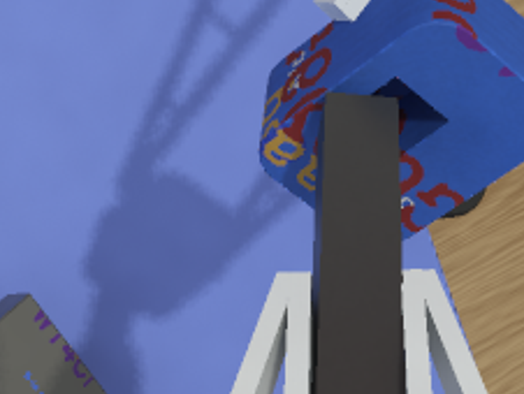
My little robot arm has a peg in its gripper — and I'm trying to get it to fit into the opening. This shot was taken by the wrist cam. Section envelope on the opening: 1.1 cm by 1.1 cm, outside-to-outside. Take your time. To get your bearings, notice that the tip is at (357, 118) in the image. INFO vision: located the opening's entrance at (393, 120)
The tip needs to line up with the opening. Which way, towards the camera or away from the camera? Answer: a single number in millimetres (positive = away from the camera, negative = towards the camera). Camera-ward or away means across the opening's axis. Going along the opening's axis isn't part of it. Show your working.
Tip at (357, 118), opening at (393, 120)
Gap along the axis ≈ 1.0 mm
Pushed straight in, it lands at (357, 113)
Its miss has a component of 6.7 px towards the camera
Scale that way ≈ 5.44 px/mm
Offset = 6.7 / 5.44 = 1.2 mm
Final answer: 1.2
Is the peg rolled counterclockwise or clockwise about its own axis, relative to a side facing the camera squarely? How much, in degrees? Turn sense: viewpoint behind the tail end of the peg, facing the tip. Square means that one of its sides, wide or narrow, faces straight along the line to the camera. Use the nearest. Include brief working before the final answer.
Across its tip, its midline runs from (321, 115) to (392, 121)
Square to the camera, that would run from (321, 118) to (392, 118)
So it's rolled about 7° clockwise
Final answer: 7° clockwise
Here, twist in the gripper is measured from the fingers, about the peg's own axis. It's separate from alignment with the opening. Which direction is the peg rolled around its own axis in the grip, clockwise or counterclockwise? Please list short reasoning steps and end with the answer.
Across its tip, its midline runs from (321, 115) to (392, 121)
Square in the fingers, that would run from (321, 118) to (392, 118)
So it's rolled about 8° clockwise
Final answer: Clockwise
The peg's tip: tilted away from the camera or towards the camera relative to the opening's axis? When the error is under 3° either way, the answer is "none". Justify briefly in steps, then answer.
If it were straight, the peg would be seen about 42° from end-on
It's seen about 50° from end-on
Its tail end leans 50 - 42 = 8° away from the camera, so its tip points towards the camera
Final answer: Towards
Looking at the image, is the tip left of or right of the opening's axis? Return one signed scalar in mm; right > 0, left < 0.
-5.1
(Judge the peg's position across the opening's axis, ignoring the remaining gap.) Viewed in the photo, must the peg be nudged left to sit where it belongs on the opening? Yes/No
No
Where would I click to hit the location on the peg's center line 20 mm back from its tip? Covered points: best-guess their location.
(356, 241)
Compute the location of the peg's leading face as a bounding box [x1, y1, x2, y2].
[317, 91, 398, 144]
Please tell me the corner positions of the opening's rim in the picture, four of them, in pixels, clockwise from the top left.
(338, 119), (395, 77), (449, 122), (392, 162)
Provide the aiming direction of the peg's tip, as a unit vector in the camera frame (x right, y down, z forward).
[0.00, -0.63, 0.77]
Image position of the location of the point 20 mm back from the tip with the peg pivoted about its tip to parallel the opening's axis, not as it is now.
(353, 225)
